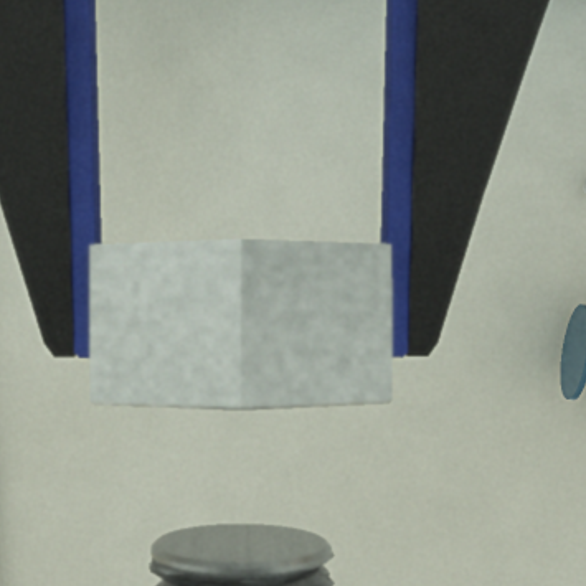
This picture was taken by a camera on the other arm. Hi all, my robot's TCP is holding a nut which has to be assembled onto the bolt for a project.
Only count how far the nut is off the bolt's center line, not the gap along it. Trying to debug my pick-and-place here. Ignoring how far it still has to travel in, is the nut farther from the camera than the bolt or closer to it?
Farther

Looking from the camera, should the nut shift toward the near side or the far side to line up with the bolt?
Near side

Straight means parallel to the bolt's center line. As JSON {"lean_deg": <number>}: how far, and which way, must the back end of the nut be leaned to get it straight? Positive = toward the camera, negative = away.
{"lean_deg": 3}
